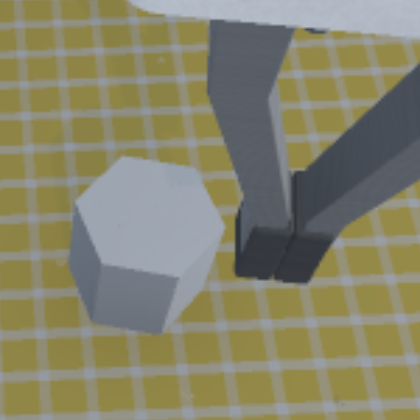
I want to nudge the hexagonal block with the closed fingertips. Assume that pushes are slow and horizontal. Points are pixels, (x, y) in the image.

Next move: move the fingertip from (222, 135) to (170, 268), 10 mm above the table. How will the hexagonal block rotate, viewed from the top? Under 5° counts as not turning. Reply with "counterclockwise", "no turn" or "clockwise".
clockwise

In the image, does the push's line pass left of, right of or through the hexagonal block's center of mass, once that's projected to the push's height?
Right of it

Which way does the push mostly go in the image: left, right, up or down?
down
